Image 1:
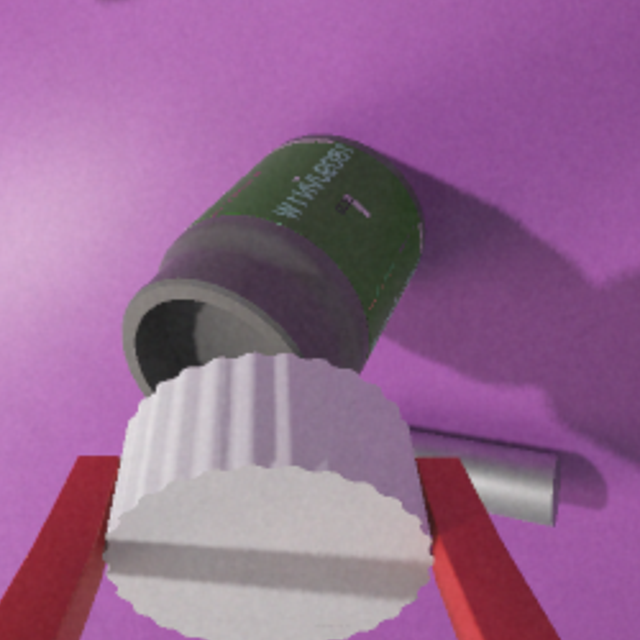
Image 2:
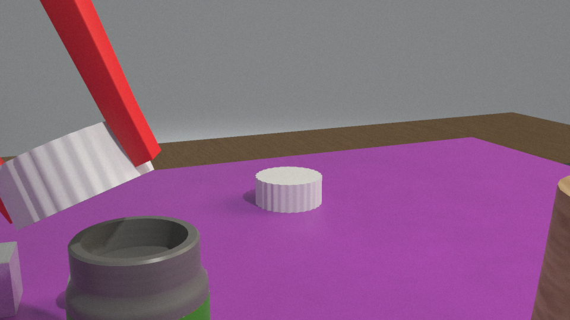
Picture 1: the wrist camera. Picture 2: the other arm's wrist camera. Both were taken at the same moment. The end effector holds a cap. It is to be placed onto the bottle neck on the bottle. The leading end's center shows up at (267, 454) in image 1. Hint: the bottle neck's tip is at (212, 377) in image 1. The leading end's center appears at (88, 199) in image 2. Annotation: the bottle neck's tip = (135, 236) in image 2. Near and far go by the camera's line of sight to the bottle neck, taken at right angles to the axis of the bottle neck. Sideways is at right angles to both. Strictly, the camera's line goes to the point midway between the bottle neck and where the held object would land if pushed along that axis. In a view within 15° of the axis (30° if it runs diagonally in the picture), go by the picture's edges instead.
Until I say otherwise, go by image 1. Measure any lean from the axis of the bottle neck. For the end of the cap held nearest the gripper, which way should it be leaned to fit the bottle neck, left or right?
left
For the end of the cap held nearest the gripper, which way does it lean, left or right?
right
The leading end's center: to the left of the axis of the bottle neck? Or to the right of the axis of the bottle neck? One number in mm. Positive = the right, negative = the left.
19
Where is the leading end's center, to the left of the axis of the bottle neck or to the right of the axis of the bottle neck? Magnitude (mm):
19 mm right
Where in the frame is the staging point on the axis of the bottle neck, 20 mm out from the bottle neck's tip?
(165, 437)
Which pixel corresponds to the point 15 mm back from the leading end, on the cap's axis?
(267, 521)
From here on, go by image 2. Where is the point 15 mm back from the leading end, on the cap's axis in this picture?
(72, 165)
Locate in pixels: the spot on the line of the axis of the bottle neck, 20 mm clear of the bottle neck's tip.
(131, 189)
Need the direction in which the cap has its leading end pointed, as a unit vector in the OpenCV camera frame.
[0.41, 0.91, 0.07]
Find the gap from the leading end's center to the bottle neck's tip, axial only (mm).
14
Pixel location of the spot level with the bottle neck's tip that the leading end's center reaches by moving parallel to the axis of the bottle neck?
(90, 231)
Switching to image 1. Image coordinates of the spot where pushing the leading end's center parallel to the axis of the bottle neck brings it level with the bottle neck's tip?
(295, 409)
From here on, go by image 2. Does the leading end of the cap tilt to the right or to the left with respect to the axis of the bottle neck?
right
